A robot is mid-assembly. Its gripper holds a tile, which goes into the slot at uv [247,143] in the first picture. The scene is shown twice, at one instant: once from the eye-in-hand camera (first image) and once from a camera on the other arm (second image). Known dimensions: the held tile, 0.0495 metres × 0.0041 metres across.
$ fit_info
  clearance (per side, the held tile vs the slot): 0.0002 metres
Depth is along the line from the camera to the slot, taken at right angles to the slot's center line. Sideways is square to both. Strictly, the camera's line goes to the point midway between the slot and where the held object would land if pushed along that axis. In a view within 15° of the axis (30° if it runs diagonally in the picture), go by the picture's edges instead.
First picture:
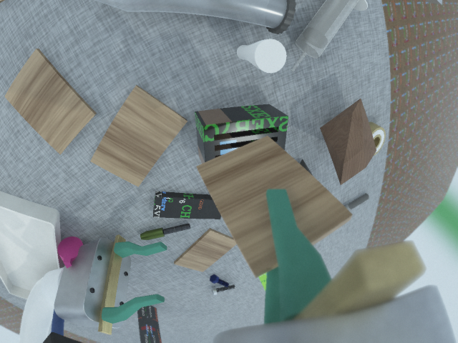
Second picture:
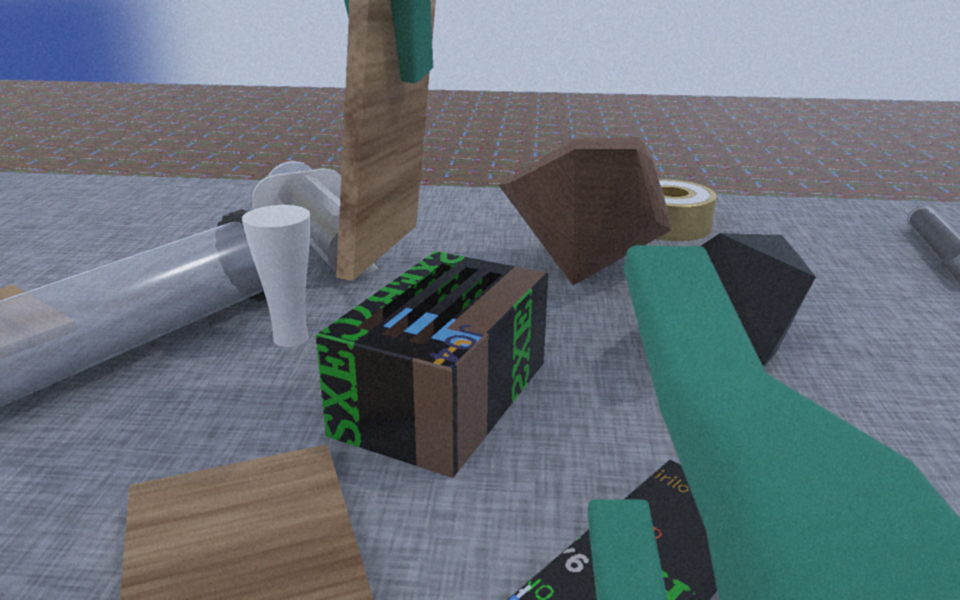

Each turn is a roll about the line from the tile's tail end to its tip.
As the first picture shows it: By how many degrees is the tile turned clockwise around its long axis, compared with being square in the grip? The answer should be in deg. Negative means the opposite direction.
-13

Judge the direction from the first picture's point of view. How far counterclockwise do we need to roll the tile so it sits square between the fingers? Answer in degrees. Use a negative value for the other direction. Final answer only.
-13

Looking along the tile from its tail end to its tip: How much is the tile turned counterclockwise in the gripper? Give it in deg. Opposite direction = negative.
13
